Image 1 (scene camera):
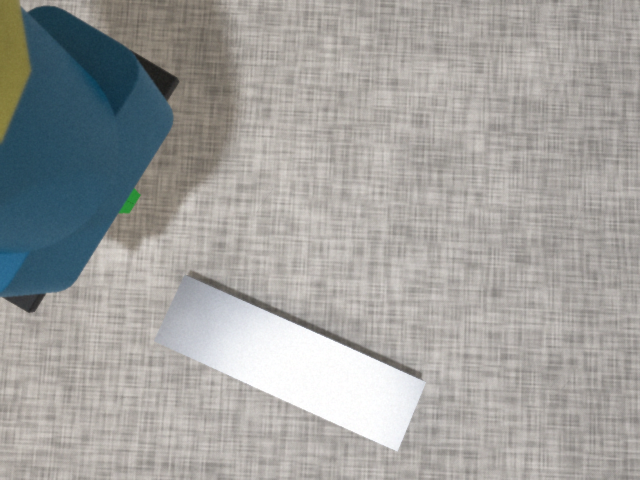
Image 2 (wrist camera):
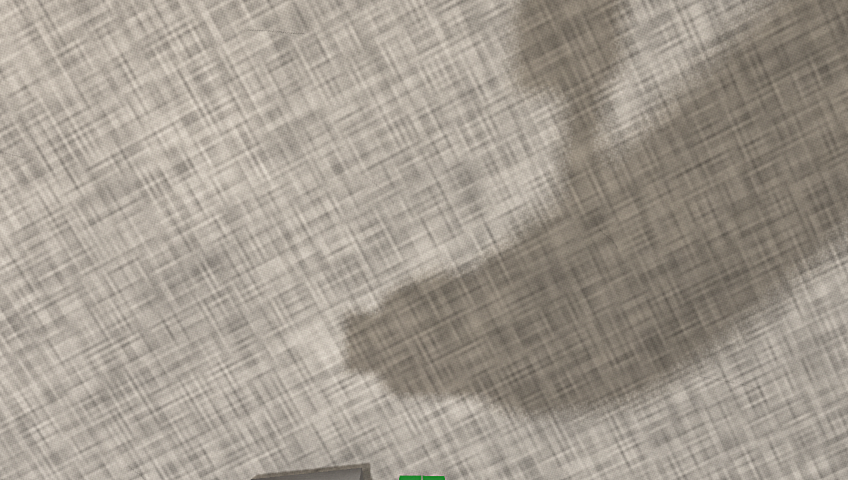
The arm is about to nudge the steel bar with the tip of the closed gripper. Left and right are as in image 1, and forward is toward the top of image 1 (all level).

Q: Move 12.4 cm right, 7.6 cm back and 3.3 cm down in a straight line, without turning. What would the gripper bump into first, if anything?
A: Nothing
